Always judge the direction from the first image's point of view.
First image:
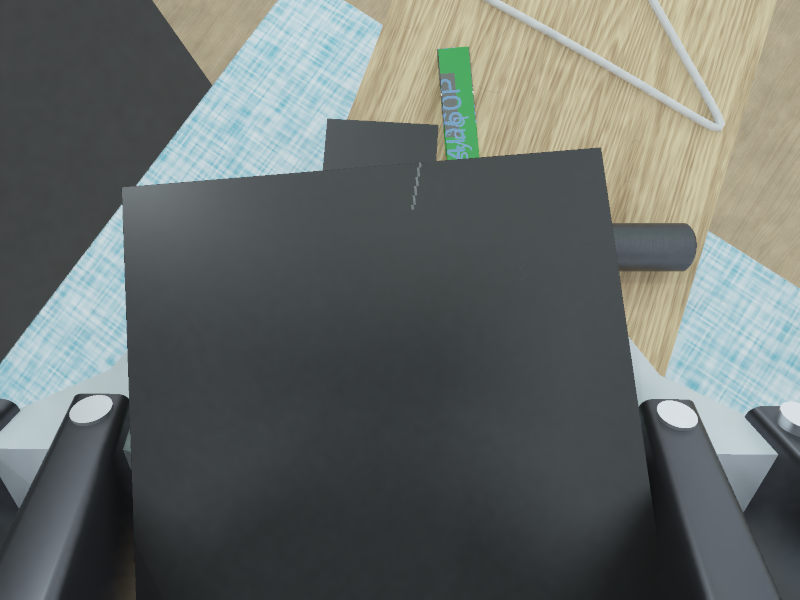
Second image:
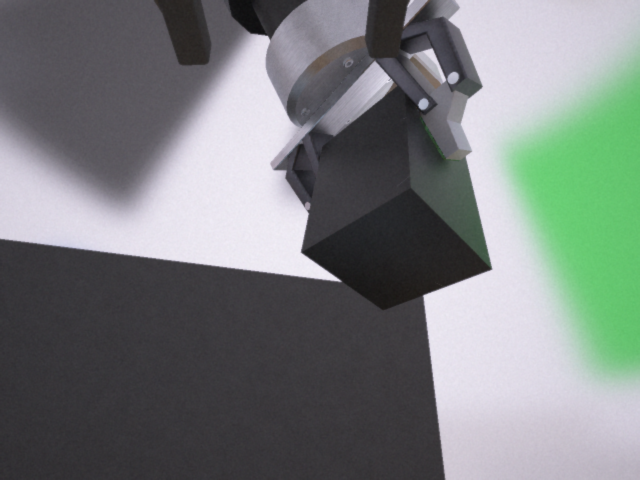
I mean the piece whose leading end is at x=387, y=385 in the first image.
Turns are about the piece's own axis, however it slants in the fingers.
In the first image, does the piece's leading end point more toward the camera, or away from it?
Away

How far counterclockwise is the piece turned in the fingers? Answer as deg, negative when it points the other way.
+6.0

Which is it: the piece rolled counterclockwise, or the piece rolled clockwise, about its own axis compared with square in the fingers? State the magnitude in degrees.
Counterclockwise, 6.0 degrees
